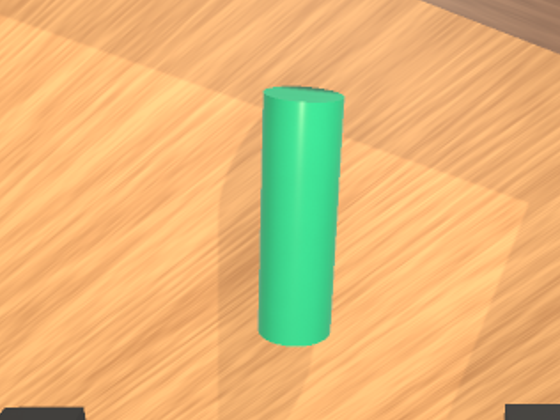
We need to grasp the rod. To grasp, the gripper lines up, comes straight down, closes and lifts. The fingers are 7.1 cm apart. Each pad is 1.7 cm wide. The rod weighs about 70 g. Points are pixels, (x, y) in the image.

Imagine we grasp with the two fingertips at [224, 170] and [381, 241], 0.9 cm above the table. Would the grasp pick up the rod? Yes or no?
Yes
